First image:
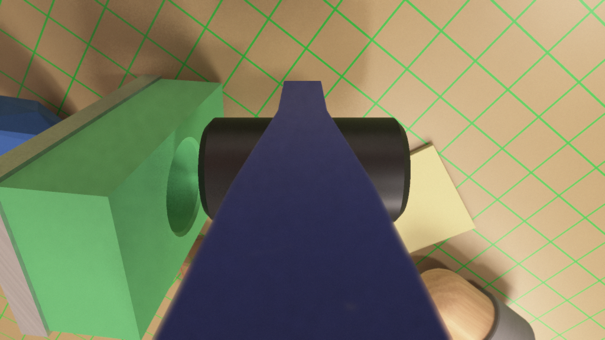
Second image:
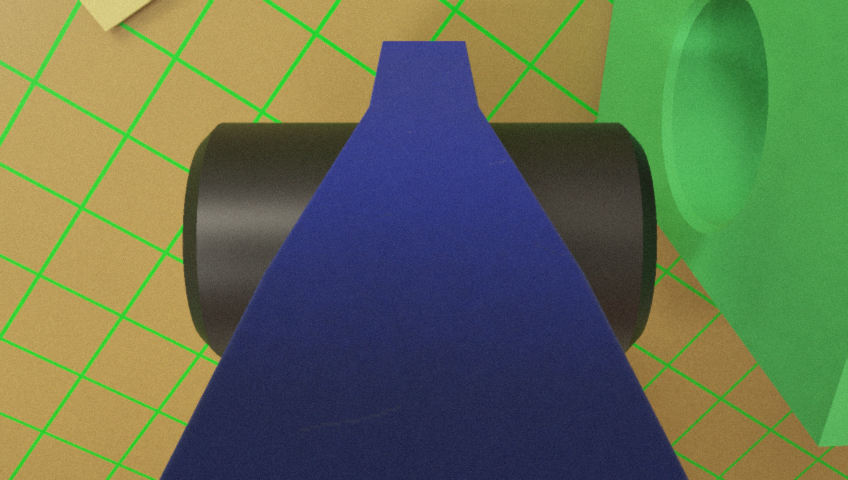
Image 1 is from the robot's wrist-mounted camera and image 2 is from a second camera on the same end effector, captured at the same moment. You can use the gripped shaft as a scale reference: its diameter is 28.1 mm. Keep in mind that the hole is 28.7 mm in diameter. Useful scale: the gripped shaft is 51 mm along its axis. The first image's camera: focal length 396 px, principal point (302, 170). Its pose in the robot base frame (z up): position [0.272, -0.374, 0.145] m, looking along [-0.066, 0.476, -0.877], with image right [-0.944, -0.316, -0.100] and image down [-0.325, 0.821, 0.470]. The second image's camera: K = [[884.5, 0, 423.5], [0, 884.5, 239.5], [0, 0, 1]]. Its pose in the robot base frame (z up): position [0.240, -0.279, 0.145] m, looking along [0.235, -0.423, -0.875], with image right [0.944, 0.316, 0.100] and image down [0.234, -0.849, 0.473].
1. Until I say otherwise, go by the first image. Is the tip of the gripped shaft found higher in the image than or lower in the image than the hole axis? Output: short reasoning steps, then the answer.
Tip at (209, 170), hole at (187, 186)
Gap along the axis ≈ 11.3 mm
Pushed straight in, it lands at (168, 166)
Its miss has a component of 18.3 px up in the image
Scale that way ≈ 3.45 px/mm
Offset = 18.3 / 3.45 = 5.3 mm
Answer: Higher

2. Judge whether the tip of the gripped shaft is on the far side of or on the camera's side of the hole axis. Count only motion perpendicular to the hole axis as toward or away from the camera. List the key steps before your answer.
The first image: tip at (209, 170), hole at (187, 186)
The second image: tip at (630, 240), hole at (707, 110)
Let g be the gap along the axis, d the offset away from the first image's camera, and s the offset downward in the first image
s ≈ -5.3 mm
In the first image it looks 5.3 mm out along the axis: 0.94 g + 0.34 d + 0.01 s = 5.3
In the second image it looks 15.4 mm across the axis (down is positive): -0.78 d - 0.63 s = 15.4
Solving: g = 11.3 mm, d = -15.5 mm
Answer: Camera's side

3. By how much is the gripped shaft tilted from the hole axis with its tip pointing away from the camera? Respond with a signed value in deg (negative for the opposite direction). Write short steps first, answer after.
If it were straight, the gripped shaft would be seen about 73° from end-on
It's seen about 77° from end-on
Its tail end leans 77 - 73 = 4° away from the camera, so its tip points towards the camera
Answer: -4
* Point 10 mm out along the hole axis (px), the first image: (218, 189)
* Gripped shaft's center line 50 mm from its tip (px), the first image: (395, 170)
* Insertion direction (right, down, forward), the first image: [-0.99, -0.08, 0.07]
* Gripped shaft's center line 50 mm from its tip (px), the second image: (215, 240)
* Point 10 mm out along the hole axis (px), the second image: (630, 110)
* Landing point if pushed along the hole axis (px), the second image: (720, 239)
